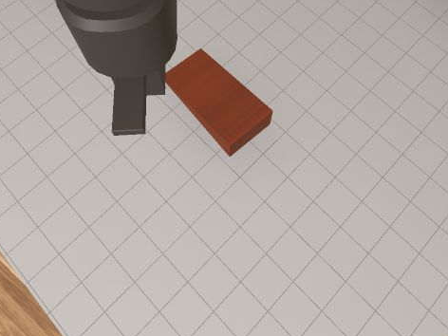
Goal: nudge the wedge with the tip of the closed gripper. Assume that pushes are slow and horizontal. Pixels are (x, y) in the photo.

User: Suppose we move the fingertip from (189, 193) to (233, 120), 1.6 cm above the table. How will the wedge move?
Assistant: It slides, and turns counterclockwise by about 30° (seen from above).
